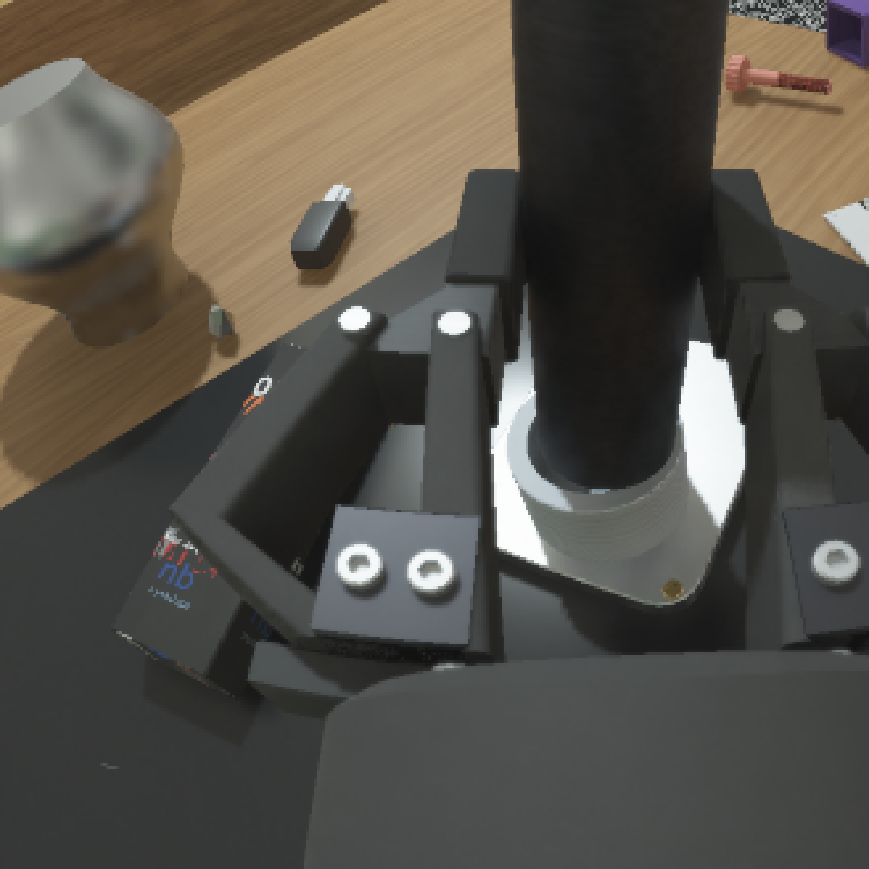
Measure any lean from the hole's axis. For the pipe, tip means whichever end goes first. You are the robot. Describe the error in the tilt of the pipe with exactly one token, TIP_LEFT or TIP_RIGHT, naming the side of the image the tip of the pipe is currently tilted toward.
TIP_LEFT

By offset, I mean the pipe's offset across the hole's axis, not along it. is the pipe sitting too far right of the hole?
yes

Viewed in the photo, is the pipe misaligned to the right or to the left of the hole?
Right

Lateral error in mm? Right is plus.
3.3 mm

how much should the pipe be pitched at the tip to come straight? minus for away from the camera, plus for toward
+2°

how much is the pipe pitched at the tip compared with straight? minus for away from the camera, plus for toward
-2°

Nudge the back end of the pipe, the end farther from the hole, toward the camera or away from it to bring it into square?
Away from it

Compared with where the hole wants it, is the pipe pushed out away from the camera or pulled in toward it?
Pulled in

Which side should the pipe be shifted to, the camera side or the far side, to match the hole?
The far side, 1.6 mm.
